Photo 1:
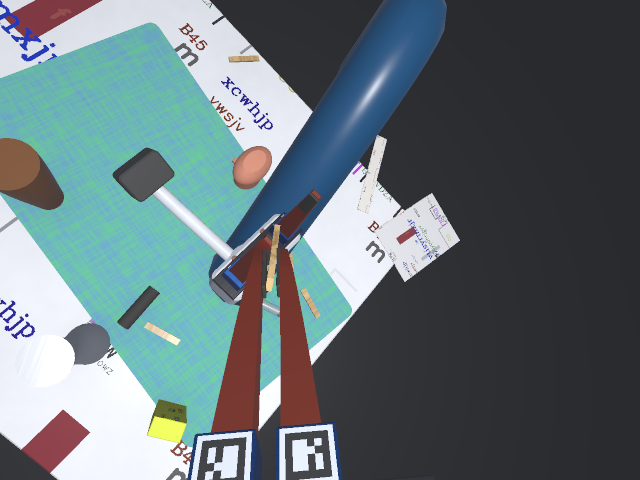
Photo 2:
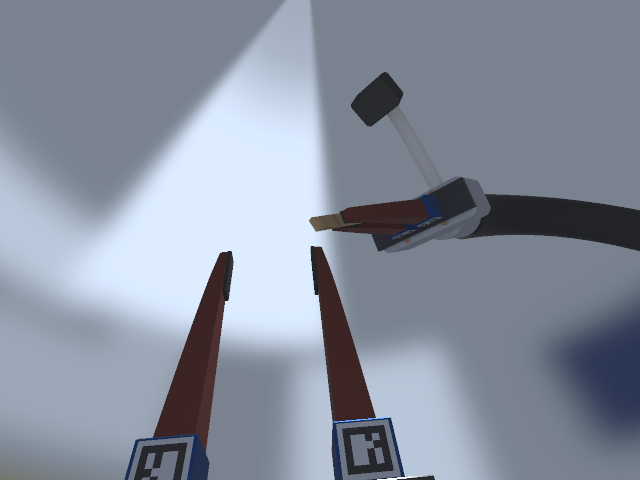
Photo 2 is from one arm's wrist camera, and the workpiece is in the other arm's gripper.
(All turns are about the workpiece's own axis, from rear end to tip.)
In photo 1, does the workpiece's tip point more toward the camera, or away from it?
away
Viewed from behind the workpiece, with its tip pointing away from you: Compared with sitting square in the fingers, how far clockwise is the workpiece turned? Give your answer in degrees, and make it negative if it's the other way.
13
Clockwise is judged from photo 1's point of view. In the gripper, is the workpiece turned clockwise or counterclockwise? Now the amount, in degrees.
clockwise, 13 degrees
